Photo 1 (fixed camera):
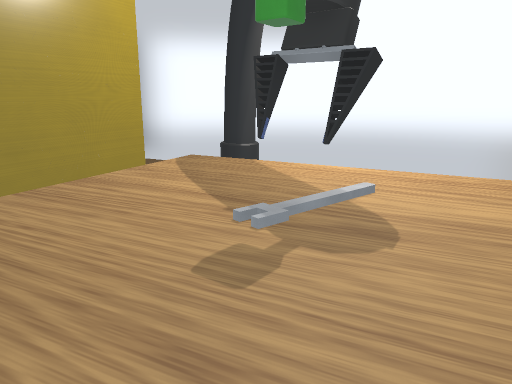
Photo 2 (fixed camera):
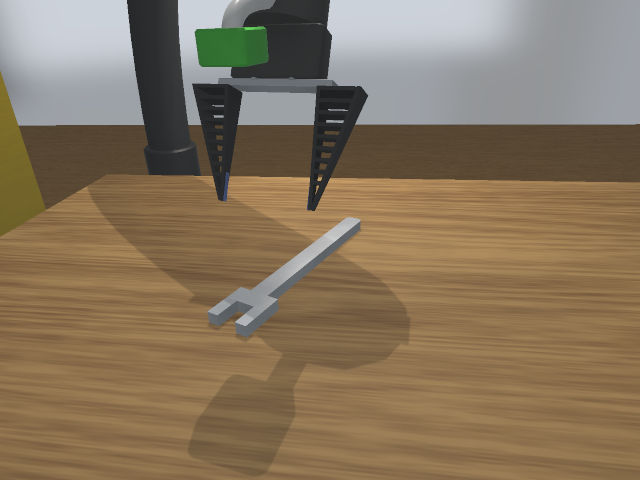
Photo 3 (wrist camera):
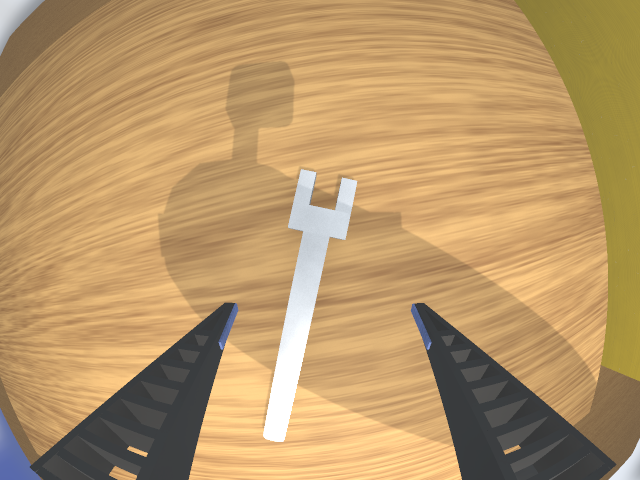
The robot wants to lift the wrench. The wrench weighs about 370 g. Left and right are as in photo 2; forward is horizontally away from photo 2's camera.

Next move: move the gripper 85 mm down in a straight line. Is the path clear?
No.
